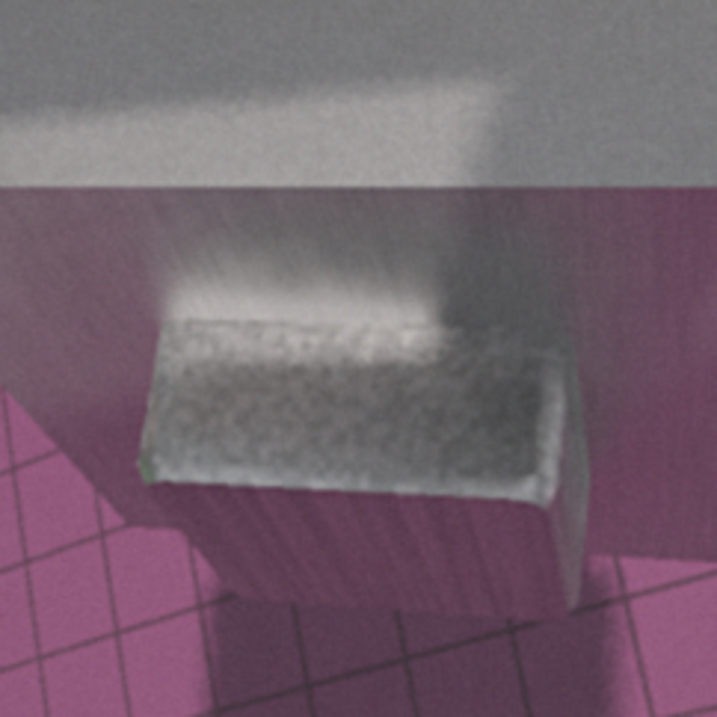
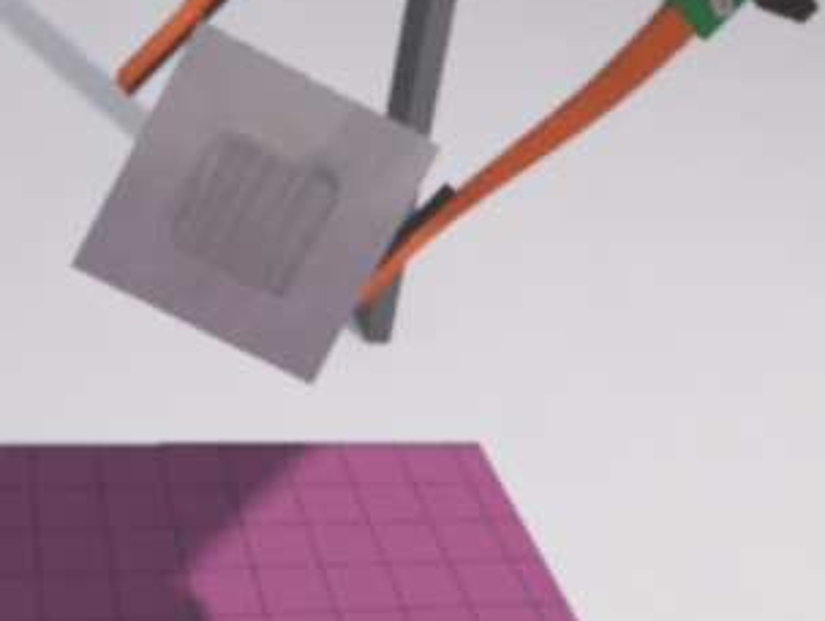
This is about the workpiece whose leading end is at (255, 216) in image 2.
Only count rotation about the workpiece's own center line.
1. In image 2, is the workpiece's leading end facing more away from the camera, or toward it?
toward
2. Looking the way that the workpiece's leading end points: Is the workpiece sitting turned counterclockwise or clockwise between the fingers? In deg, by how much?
clockwise, 17°
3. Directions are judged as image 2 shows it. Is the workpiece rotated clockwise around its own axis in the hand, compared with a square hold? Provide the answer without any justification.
no
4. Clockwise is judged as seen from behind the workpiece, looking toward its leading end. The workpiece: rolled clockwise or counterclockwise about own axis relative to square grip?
clockwise
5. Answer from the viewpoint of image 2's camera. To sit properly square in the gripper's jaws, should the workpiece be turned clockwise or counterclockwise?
clockwise
